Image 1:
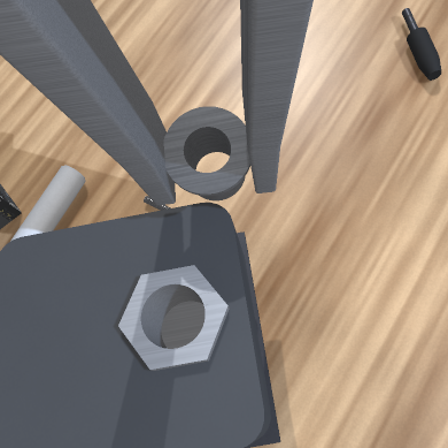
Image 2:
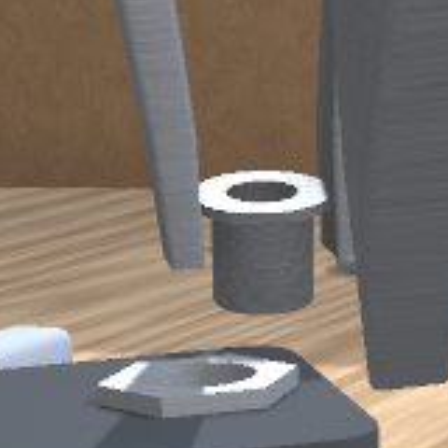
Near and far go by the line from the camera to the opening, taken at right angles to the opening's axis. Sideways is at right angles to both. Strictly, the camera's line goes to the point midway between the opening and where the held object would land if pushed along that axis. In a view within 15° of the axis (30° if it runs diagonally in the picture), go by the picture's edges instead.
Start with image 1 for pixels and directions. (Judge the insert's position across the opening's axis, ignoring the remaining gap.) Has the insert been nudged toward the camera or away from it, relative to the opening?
Away from it
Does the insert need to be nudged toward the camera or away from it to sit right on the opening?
Toward it
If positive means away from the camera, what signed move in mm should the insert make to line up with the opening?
-30.6 mm
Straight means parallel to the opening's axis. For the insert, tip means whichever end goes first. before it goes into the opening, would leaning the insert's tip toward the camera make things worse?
no
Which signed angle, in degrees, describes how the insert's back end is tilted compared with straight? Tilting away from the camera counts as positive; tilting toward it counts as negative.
-10°
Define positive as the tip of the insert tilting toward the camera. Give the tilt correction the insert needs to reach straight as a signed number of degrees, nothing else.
10
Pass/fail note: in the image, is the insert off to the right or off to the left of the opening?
Off to the right
